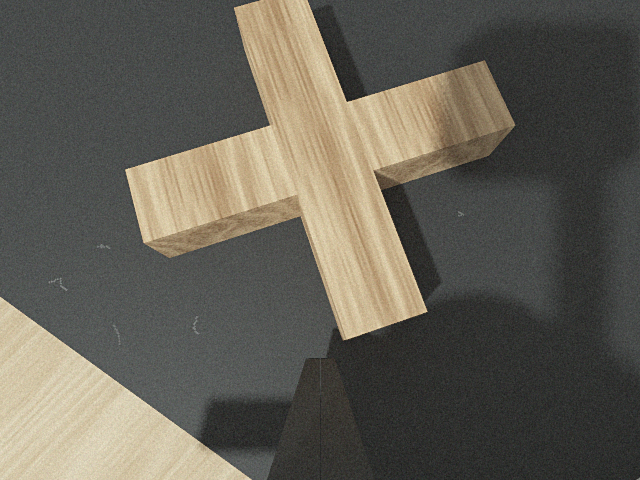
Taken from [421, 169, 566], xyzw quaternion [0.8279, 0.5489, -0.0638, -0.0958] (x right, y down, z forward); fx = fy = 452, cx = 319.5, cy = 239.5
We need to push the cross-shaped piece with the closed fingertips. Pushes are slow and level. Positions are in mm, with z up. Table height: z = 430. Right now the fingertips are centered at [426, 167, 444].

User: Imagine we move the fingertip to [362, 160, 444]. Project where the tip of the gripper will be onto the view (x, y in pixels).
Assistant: [212, 164]

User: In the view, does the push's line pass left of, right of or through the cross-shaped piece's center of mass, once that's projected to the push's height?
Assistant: Left of it

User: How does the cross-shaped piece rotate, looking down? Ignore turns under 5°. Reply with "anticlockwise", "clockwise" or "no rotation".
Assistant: clockwise
